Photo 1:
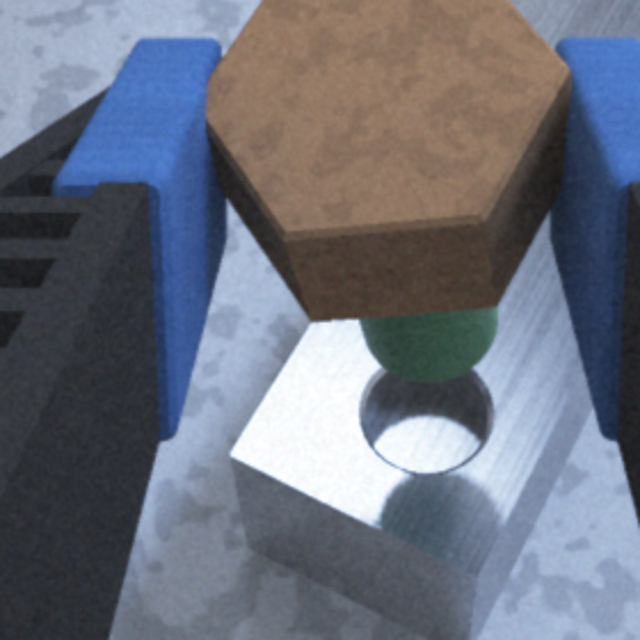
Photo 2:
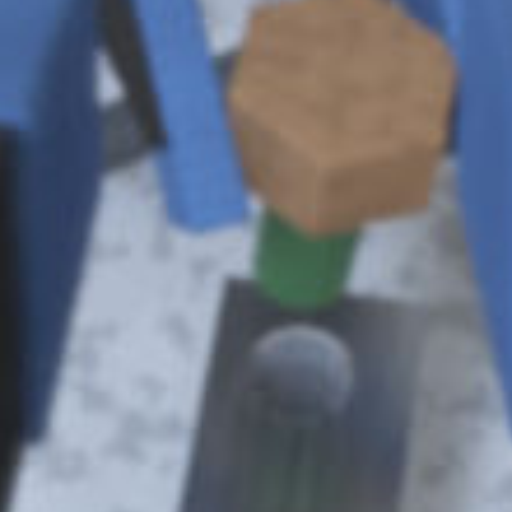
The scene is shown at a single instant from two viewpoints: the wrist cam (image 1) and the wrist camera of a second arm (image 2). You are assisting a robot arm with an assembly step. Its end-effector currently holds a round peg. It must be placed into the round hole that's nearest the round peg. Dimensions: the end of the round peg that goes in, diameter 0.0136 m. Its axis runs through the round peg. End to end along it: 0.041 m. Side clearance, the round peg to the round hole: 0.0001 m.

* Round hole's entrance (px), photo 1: [426, 412]
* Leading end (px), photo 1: [429, 320]
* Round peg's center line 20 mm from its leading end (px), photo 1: [407, 217]
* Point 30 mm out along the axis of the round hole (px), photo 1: [431, 275]
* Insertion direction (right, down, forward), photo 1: [0.00, 0.57, 0.82]
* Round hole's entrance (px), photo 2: [300, 373]
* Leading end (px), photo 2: [301, 267]
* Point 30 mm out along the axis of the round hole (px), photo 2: [307, 263]
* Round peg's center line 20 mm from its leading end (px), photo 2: [322, 176]
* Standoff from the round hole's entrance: 25.3 mm
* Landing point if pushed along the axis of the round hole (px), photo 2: [295, 359]
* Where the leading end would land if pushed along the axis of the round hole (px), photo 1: [425, 431]

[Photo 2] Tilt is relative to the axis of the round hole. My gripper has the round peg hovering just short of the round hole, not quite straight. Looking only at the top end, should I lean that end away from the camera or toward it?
Toward the camera.

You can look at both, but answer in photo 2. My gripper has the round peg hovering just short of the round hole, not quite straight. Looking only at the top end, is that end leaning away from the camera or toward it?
Away from the camera.

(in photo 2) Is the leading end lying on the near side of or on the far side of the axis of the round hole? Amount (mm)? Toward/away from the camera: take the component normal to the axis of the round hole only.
Far side, 2.2 mm

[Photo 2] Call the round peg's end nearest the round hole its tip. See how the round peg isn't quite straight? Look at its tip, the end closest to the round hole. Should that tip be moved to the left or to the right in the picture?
Right

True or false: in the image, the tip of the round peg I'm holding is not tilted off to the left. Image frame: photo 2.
False
